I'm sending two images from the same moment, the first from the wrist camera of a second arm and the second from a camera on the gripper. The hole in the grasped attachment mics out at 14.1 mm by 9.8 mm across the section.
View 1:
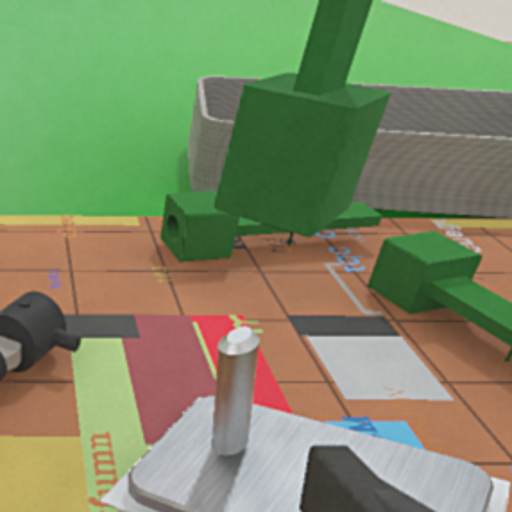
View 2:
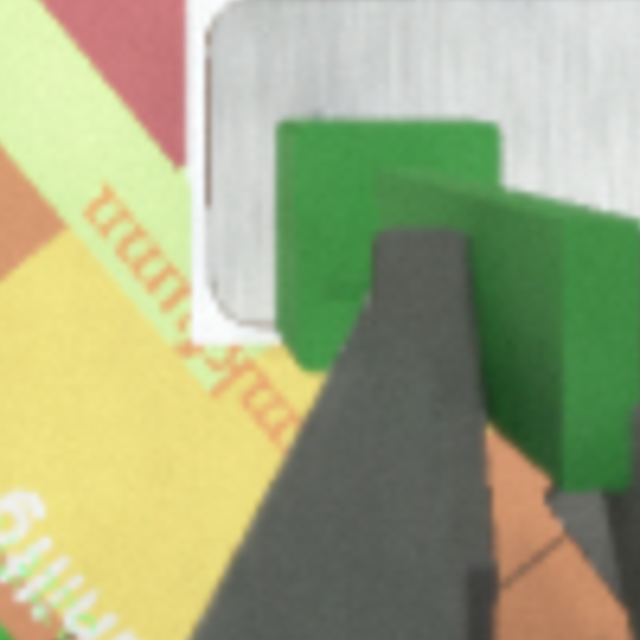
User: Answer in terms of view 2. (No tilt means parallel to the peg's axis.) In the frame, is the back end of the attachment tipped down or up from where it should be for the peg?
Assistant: up
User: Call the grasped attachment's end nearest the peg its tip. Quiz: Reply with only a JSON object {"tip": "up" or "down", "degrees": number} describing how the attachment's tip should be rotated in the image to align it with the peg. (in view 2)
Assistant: {"tip": "up", "degrees": 4}
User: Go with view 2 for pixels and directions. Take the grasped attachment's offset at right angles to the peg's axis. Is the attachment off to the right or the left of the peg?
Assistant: It's off to the right.
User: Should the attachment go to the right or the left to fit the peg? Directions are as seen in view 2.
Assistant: It should go to the left.
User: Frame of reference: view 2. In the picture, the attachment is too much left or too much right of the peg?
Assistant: Too much right
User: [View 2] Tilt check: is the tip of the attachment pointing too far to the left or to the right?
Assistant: left
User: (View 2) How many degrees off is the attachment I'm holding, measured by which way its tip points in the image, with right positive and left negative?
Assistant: -10°
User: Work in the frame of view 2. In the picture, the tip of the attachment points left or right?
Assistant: left
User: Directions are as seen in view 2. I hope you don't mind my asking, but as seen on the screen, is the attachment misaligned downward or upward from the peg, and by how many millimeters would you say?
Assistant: Downward, 2.0 mm
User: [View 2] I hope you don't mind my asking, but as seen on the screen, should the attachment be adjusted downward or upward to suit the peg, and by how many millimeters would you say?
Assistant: Upward, 2.0 mm
